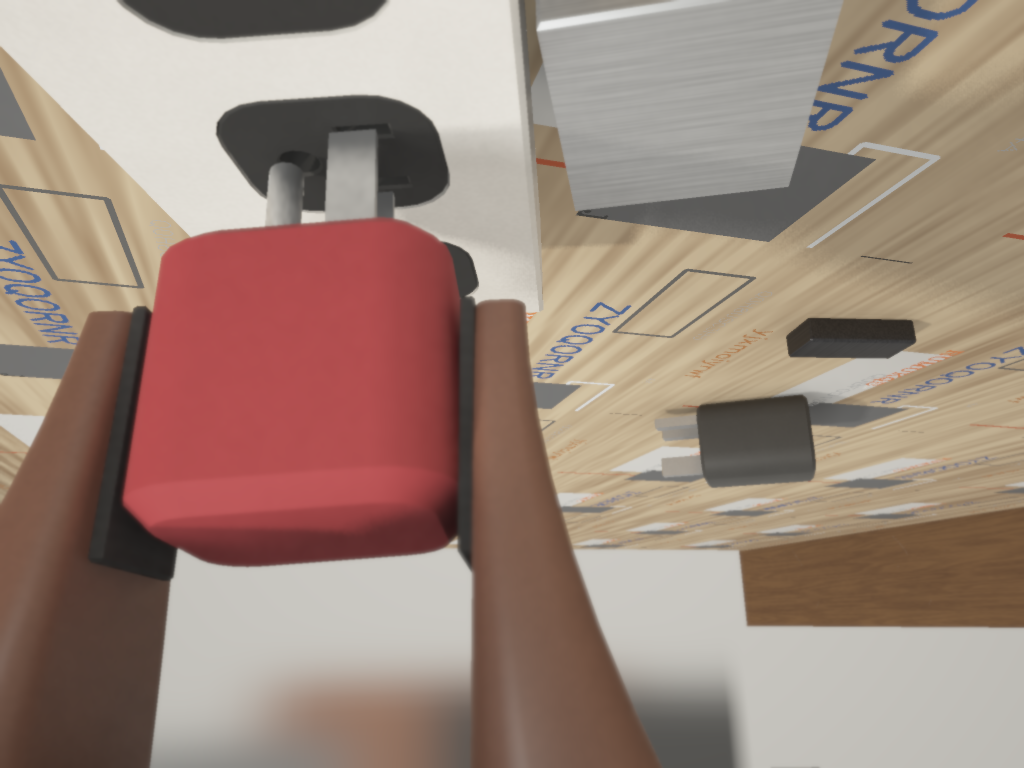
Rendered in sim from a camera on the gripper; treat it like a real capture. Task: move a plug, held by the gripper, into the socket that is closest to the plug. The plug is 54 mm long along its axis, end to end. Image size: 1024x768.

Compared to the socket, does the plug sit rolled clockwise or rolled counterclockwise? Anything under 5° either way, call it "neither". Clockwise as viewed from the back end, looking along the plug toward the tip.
neither
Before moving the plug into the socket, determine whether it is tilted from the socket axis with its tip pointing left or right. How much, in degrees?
left, 1°
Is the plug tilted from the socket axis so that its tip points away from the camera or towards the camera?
away
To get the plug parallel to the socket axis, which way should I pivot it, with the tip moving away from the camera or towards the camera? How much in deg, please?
towards, 9°
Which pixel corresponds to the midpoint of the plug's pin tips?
(328, 168)
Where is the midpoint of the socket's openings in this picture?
(339, 161)
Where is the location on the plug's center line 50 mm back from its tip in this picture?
(312, 506)
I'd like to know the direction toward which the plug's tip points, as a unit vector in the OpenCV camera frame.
[-0.07, -0.90, 0.43]
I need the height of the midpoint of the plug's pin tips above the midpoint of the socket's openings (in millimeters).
1.5 mm
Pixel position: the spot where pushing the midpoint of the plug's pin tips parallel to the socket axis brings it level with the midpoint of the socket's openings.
(328, 158)
